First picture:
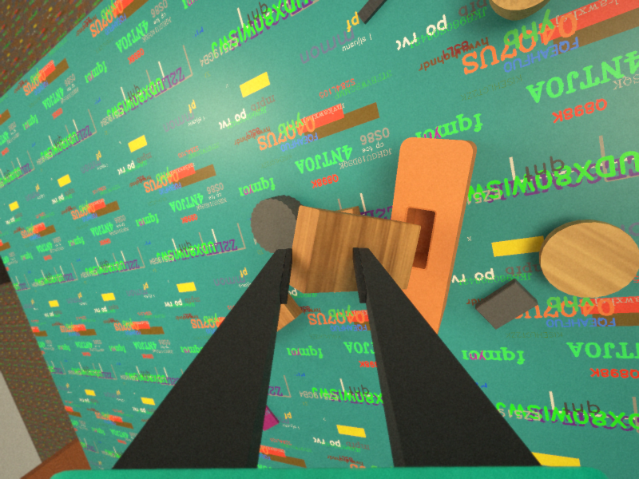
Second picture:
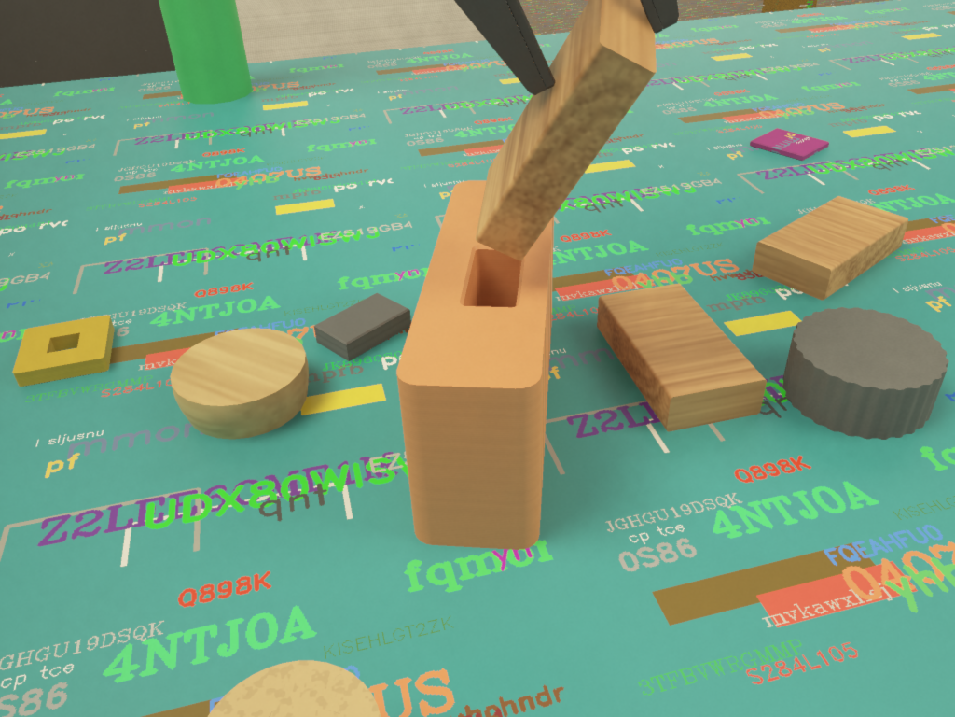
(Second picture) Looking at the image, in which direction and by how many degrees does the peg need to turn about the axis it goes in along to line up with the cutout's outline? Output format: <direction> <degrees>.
clockwise 2
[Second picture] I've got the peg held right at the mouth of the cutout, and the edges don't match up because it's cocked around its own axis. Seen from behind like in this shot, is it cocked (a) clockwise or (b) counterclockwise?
b
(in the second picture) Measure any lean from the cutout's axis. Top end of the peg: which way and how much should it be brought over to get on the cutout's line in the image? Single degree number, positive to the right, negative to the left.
-27°
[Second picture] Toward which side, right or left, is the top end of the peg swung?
right
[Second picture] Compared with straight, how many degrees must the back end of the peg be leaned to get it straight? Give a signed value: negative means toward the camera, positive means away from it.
+16°
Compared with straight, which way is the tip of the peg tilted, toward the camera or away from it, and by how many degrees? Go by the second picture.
Away from the camera, 16°
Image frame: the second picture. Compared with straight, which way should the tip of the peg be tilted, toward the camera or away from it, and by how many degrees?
Toward the camera, 16°
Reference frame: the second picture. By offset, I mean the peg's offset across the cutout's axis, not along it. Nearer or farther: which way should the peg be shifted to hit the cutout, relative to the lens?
Nearer
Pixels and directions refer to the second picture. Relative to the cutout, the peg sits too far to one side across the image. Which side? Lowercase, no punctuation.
right
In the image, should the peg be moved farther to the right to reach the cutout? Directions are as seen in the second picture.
No
